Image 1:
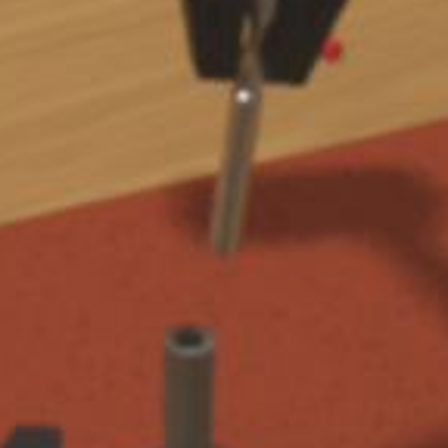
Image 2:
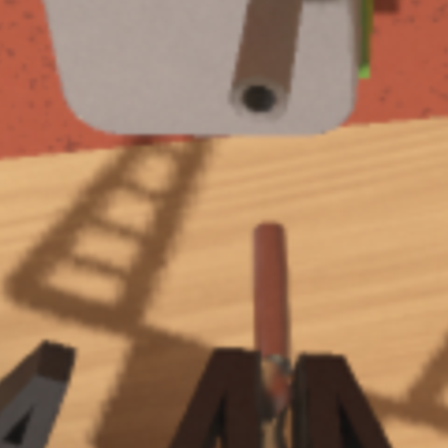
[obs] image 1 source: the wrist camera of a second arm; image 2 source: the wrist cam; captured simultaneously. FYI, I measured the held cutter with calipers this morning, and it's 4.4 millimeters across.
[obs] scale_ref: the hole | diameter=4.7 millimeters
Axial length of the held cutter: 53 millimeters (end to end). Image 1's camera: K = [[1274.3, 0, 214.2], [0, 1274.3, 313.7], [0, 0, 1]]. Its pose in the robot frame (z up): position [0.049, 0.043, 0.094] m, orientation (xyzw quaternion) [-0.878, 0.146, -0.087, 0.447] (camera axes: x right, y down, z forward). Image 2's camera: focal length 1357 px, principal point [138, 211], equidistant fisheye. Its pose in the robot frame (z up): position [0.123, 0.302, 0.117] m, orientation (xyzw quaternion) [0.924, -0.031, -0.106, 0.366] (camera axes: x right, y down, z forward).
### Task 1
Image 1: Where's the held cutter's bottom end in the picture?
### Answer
[223, 250]
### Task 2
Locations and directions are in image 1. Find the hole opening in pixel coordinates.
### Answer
[189, 338]
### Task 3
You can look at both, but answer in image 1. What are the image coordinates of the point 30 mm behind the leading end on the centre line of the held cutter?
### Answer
[254, 45]
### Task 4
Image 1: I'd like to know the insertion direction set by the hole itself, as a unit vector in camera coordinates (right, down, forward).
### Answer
[-0.02, 0.81, 0.59]
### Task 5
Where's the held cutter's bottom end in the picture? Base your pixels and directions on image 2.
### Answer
[269, 232]
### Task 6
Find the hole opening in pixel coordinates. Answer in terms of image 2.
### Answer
[258, 100]
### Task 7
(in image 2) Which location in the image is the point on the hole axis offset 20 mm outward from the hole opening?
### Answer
[241, 202]
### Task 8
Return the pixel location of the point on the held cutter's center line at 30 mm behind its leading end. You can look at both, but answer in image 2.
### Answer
[274, 411]
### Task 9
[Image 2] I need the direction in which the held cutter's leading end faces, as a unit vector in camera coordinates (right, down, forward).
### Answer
[0.05, -0.64, 0.77]
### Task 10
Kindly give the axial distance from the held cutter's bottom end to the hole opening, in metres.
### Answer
0.0191 m
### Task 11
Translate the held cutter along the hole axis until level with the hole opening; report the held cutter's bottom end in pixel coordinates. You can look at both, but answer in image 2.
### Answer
[283, 134]
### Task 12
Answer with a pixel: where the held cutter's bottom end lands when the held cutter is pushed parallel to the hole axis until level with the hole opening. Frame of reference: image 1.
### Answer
[220, 357]
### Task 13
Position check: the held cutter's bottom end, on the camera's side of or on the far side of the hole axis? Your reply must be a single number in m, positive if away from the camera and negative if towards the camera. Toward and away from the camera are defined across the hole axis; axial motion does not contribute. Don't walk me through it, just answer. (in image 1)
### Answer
-0.0045
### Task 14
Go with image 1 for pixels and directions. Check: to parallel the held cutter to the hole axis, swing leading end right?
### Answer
yes
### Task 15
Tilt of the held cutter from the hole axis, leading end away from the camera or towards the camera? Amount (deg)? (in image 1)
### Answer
towards, 6 degrees
